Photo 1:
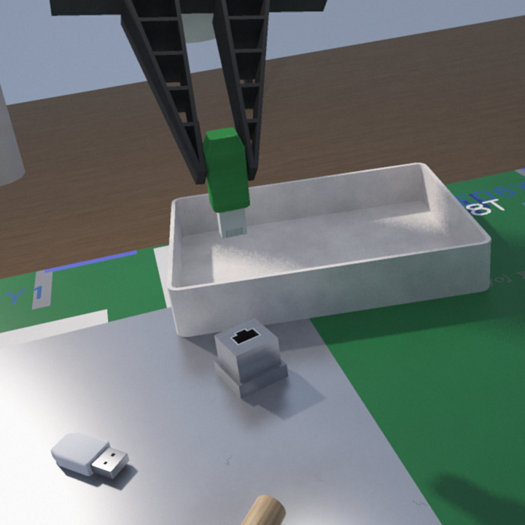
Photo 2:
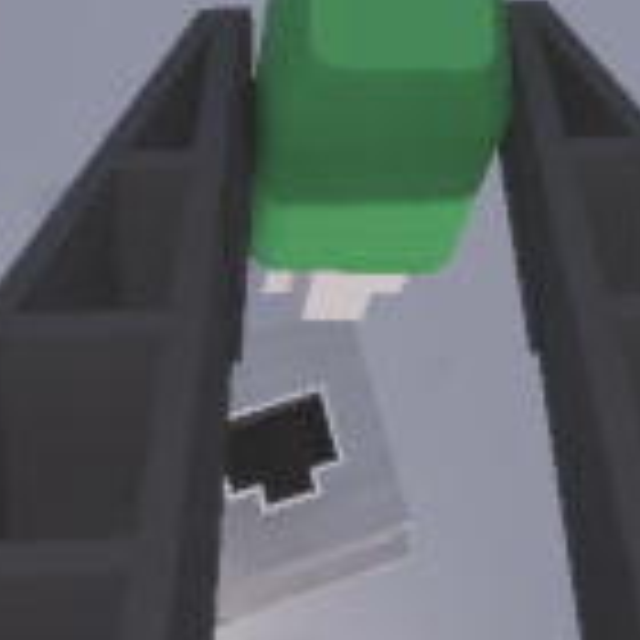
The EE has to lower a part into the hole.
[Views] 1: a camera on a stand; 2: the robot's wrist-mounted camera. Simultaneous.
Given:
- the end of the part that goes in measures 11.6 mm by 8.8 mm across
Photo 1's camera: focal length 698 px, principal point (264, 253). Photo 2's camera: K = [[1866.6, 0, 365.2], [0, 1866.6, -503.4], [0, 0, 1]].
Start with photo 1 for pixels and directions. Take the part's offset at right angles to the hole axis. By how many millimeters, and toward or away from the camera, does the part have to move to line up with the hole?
5 mm away from the camera.

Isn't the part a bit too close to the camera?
Yes

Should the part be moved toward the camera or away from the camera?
away from the camera

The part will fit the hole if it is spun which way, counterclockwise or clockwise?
counterclockwise

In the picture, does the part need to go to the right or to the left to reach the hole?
It needs to go to the left.

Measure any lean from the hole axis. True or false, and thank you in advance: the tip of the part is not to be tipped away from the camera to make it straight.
True

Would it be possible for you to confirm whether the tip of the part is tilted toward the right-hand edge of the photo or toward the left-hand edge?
It is tilted toward the left-hand edge.
